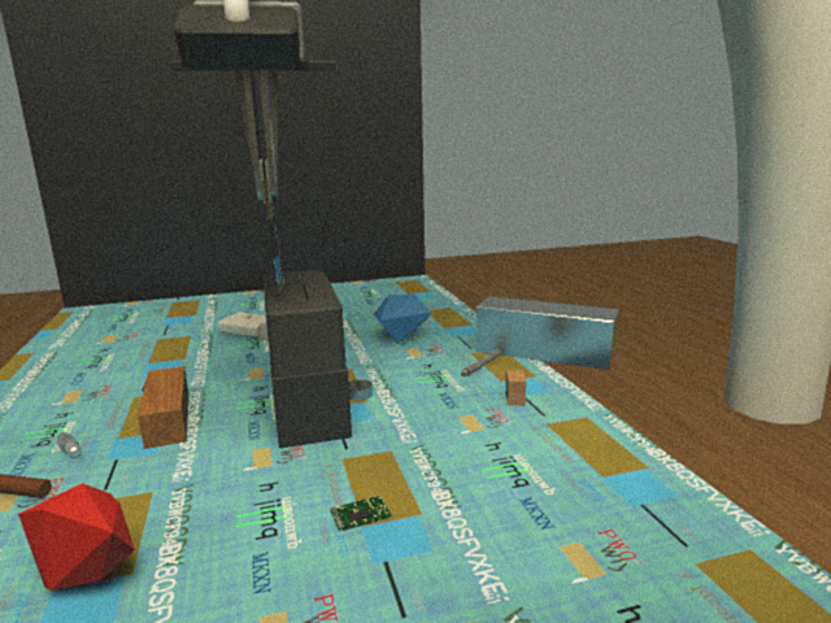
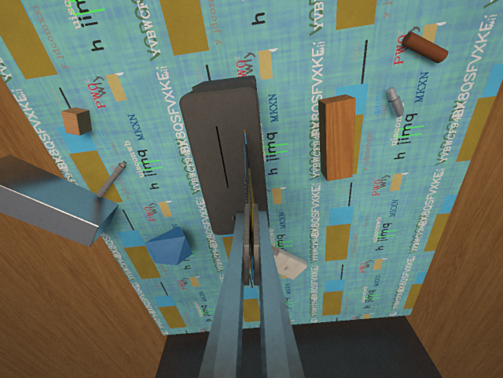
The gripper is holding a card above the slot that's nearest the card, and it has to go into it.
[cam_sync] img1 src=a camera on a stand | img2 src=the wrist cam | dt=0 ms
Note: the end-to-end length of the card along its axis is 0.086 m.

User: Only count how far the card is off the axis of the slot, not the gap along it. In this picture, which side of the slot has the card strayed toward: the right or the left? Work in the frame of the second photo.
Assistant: It has strayed toward the right.
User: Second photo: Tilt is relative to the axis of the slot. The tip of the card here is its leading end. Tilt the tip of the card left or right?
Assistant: Right
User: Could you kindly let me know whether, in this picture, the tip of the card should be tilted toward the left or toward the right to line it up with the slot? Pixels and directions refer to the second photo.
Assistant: The tip should be tilted toward the right.
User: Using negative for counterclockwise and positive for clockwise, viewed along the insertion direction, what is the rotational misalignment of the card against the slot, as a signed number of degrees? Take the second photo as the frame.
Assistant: +6°
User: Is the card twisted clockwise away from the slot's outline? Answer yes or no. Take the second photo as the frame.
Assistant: Yes
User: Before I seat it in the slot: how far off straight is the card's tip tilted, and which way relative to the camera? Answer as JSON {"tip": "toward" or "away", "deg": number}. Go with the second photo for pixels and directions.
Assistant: {"tip": "toward", "deg": 4}
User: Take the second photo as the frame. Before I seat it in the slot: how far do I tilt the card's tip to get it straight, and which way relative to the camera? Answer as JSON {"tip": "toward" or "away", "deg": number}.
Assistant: {"tip": "away", "deg": 4}
